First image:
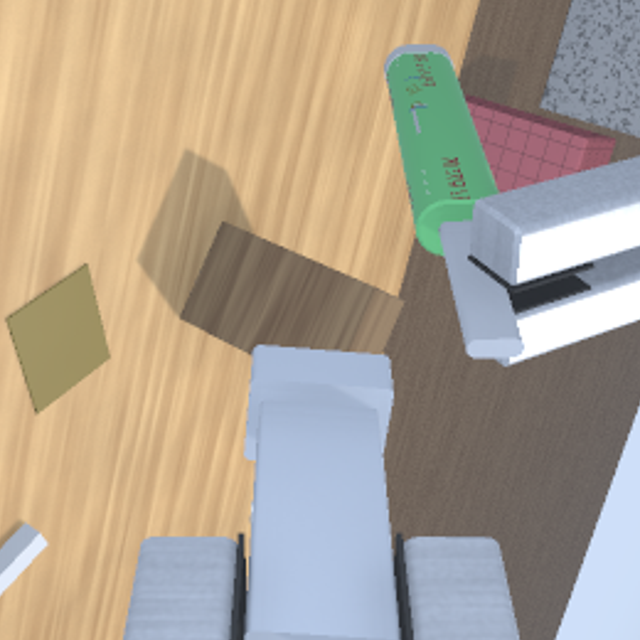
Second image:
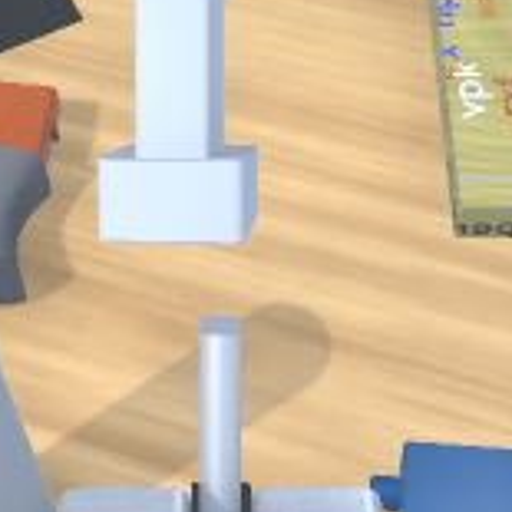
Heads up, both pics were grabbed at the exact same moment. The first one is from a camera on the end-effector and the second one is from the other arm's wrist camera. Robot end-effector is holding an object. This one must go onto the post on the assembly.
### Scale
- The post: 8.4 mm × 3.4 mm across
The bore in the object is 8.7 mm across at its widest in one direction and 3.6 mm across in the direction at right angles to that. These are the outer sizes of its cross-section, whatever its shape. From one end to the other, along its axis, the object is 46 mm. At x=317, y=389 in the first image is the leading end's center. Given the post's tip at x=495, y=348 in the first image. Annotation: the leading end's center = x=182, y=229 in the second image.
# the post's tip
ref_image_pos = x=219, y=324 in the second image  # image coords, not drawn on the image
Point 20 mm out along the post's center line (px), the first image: x=520, y=439
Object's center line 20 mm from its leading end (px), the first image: x=318, y=486
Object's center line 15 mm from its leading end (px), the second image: x=182, y=83
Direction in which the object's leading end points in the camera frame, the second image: [0.00, 1.00, 0.08]
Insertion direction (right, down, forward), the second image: [0.00, 1.00, 0.08]
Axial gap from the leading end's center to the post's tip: 4 mm
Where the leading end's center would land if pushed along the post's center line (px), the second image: x=182, y=271
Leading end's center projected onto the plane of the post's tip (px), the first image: x=316, y=371
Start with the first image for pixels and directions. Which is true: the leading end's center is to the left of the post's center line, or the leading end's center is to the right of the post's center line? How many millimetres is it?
26 mm left
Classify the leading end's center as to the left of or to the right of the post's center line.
Left
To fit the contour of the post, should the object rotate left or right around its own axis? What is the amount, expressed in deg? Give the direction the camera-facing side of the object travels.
7° left
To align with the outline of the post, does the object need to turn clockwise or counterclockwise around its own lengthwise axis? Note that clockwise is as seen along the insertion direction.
Counterclockwise
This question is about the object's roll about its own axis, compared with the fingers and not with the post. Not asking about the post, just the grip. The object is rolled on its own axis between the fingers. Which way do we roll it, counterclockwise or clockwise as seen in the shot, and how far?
Counterclockwise, 5°
